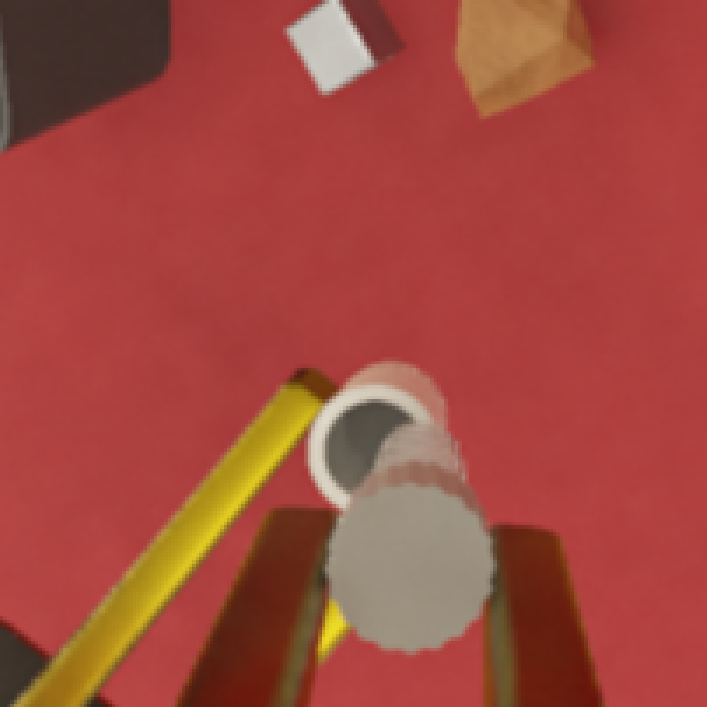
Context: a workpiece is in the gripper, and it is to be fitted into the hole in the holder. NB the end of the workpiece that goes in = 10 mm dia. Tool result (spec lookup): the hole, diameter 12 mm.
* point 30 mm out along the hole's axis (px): (351, 495)
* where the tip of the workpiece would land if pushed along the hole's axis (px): (420, 462)
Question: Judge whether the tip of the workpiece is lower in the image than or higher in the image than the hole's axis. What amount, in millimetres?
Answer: lower, 1 mm
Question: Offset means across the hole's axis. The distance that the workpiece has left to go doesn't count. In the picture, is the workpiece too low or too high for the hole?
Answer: It's too low in the picture.
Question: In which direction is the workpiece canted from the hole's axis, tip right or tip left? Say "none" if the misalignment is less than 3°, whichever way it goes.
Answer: none
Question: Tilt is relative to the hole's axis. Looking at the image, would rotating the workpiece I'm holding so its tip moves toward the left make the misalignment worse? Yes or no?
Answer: Yes
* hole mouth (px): (374, 450)
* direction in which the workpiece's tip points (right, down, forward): [-0.06, 0.05, 1.00]
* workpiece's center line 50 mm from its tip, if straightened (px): (395, 555)
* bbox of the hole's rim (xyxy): [323, 399, 425, 501]
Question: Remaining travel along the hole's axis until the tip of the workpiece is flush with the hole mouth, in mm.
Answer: Hard to tell when looking along the axis: about 0 to 12 mm. A look from the side would help.
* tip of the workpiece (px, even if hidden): (420, 463)
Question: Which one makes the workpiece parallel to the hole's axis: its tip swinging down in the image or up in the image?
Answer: up
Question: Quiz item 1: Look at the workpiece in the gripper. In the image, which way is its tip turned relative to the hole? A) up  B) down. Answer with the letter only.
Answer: B
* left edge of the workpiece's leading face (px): (382, 463)
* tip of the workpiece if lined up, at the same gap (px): (374, 450)
